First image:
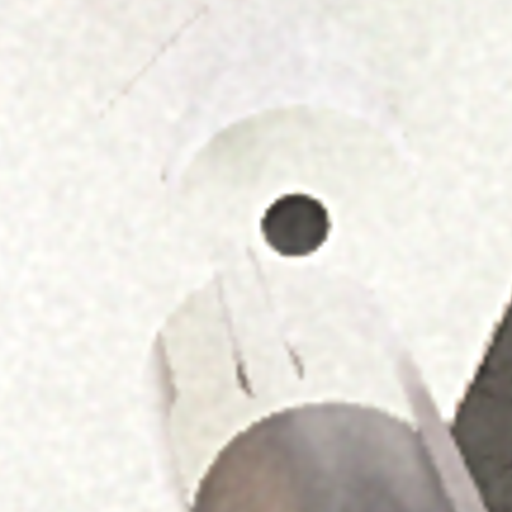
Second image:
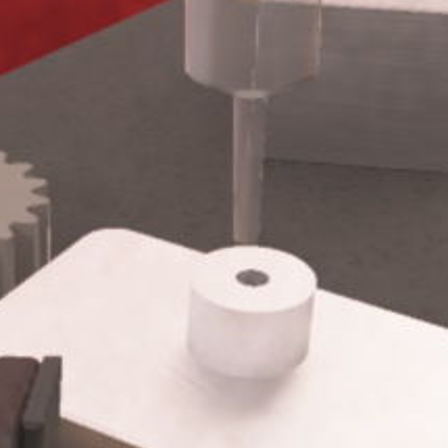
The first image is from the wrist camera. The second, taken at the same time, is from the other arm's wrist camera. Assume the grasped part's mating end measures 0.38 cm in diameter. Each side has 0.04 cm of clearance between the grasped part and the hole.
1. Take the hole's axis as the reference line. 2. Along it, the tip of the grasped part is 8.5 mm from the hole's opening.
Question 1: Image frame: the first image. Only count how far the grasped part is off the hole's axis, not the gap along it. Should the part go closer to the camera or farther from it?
Farther

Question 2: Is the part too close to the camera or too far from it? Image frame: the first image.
Too close

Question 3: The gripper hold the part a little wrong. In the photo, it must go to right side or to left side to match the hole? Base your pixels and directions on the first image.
Right side

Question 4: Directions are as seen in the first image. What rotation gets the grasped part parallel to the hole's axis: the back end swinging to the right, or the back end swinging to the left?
left

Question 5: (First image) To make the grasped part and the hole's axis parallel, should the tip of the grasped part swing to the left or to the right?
right

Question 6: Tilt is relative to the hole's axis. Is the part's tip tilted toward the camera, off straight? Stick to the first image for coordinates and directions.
No.

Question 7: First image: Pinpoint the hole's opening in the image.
(295, 225)

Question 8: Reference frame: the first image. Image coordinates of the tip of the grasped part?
(232, 261)

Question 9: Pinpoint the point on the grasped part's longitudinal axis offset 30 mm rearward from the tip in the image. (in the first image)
(295, 443)

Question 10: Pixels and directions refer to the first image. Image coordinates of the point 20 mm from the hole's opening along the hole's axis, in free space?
(317, 347)

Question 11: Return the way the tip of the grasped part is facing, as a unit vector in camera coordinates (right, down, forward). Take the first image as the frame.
[-0.05, -0.42, 0.91]

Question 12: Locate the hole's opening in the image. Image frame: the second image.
(252, 278)

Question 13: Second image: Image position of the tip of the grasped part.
(246, 238)

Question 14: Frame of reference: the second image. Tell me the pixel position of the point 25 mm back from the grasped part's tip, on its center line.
(252, 47)

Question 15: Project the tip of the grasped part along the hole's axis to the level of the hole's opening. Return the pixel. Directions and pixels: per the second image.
(242, 295)

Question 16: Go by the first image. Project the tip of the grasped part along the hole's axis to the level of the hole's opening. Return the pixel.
(226, 213)

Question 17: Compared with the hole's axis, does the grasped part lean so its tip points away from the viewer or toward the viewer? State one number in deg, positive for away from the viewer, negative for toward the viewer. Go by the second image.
-4

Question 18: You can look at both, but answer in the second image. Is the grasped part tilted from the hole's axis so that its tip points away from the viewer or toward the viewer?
toward
